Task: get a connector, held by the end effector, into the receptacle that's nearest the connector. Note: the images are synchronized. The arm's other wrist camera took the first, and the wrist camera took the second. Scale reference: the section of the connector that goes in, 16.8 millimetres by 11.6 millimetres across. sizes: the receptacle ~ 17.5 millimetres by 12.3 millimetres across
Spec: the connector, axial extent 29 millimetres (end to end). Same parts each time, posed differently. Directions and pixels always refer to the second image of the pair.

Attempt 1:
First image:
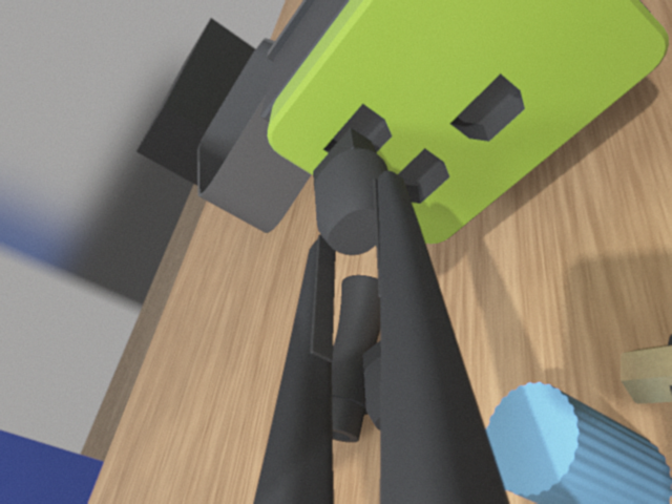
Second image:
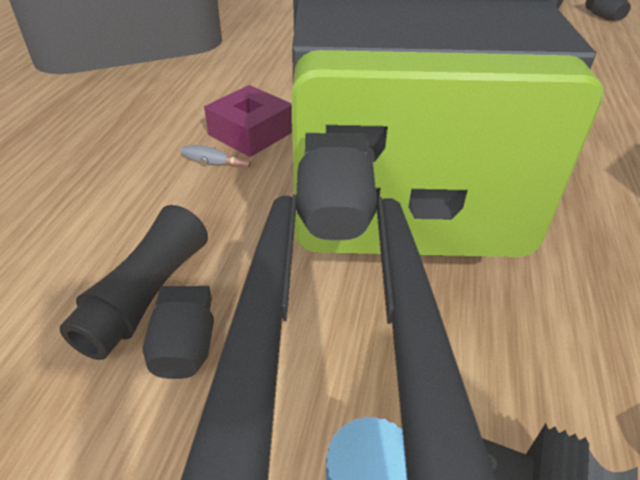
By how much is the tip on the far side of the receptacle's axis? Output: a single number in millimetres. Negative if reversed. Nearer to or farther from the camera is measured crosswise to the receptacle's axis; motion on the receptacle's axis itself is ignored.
0.0

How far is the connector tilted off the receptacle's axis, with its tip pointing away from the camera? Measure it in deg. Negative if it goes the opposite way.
-5
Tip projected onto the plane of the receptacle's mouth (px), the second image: [334, 144]

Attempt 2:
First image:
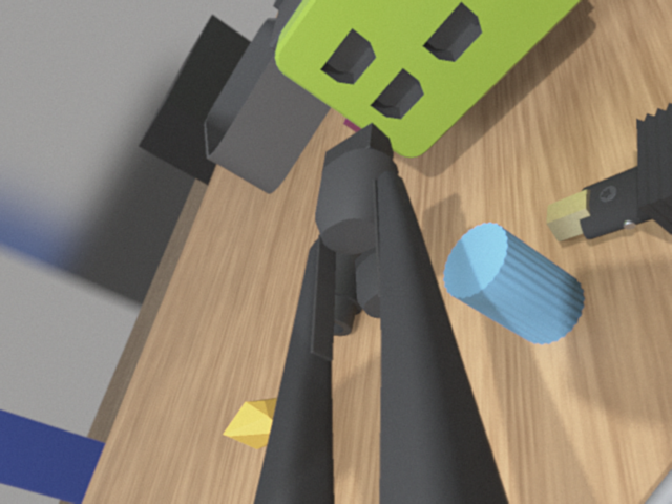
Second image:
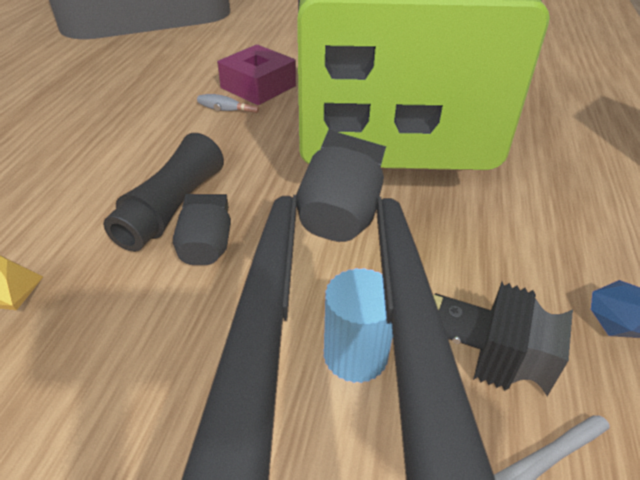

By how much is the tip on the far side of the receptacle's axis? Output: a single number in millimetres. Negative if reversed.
4.2

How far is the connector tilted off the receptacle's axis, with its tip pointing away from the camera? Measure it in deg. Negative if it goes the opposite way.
-2
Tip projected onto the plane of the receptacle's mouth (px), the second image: [349, 74]
